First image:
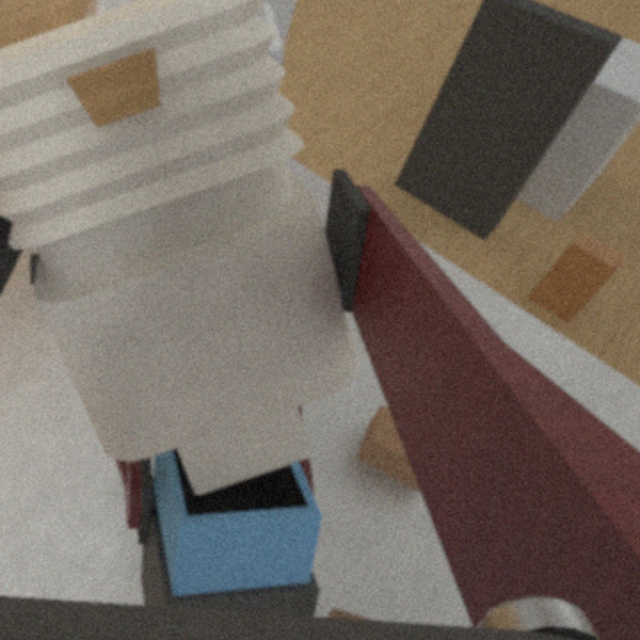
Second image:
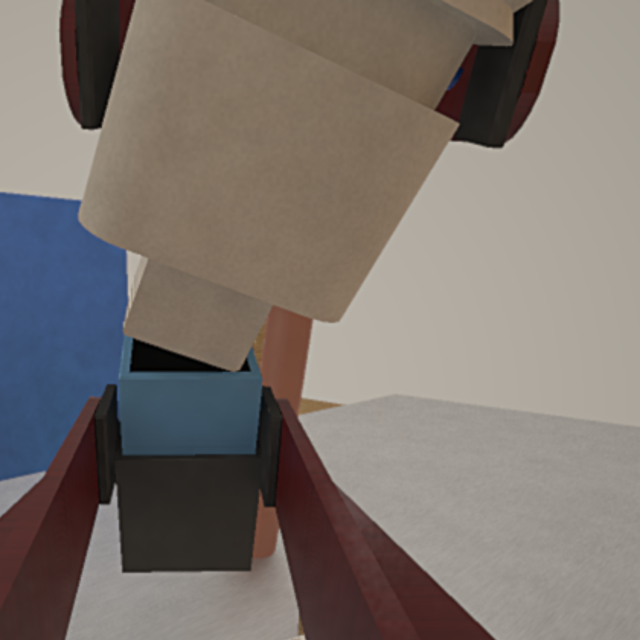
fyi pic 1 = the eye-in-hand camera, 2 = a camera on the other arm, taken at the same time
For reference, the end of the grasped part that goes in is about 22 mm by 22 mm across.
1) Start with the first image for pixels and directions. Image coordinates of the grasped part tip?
(240, 436)

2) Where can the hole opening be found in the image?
(233, 463)

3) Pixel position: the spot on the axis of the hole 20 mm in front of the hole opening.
(243, 379)

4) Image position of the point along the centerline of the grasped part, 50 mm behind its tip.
(162, 211)

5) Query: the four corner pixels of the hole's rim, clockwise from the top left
(167, 425), (270, 419), (309, 506), (187, 516)

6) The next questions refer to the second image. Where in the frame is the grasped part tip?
(180, 327)

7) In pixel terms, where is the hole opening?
(187, 346)

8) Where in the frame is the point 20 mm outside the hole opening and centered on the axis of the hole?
(189, 245)

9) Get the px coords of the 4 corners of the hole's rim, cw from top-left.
(134, 324), (236, 323), (251, 372), (129, 372)

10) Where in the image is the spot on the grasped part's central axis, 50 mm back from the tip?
(305, 34)

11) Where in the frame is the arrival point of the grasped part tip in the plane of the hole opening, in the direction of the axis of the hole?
(180, 350)

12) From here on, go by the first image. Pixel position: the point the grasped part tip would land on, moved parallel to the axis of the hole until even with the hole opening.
(238, 455)

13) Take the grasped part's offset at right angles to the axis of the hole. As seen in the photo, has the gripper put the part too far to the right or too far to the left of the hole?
It has put it too far to the right.

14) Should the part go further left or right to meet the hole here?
left

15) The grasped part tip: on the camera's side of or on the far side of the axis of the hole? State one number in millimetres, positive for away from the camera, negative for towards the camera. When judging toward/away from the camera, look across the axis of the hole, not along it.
2

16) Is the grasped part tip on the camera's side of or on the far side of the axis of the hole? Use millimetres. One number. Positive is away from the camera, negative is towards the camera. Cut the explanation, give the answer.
2

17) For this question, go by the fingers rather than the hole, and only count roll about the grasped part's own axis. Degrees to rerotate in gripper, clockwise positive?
+8.9°

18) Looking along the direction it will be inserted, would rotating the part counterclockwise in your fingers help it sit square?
No

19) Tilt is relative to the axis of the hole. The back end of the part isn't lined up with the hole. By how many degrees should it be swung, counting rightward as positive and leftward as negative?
+20.4°

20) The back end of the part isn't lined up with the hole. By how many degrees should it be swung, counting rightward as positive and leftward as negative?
+20.4°
